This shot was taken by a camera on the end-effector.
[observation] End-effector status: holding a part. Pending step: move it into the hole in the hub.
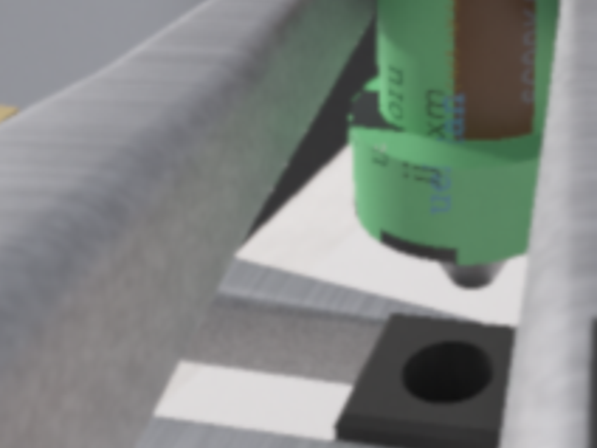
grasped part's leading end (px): (473, 275)
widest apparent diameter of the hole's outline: 94 px
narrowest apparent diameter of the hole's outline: 63 px
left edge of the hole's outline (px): (401, 374)
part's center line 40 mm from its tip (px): (473, 52)
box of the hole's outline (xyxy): [401, 340, 494, 404]
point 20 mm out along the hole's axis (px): (447, 264)
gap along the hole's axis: 12.0 mm
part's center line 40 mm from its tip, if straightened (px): (474, 50)
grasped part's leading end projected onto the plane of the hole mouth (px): (473, 335)
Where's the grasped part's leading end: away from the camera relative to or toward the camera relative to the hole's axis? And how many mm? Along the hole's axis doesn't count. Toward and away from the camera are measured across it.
away, 8.3 mm
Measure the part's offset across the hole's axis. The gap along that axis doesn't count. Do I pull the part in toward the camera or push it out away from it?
Pull it in toward the camera, 8.3 mm.
